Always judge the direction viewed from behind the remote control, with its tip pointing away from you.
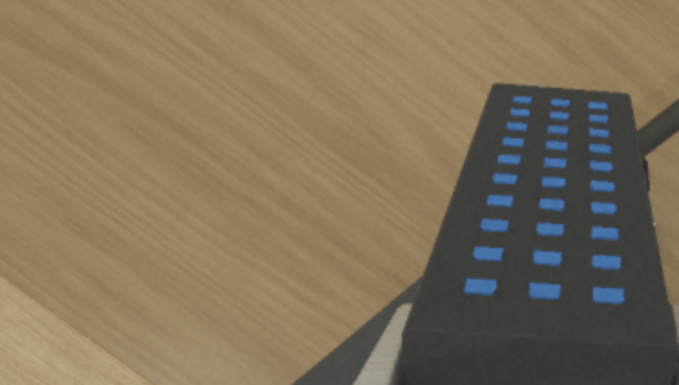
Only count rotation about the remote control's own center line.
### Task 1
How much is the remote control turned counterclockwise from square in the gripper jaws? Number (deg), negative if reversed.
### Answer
-5
